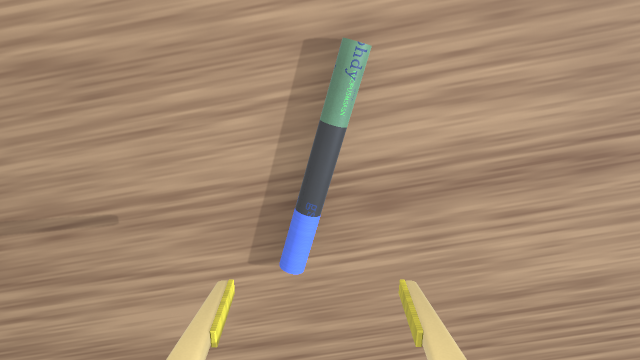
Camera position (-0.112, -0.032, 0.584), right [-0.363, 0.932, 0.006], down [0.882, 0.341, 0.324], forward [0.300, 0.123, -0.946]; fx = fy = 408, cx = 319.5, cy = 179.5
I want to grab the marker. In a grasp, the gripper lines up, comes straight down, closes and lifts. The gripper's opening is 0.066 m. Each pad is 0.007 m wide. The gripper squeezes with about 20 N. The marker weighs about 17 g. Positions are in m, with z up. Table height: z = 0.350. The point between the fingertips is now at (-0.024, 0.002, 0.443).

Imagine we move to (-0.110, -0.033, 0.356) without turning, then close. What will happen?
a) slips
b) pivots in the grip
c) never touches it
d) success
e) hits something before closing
d
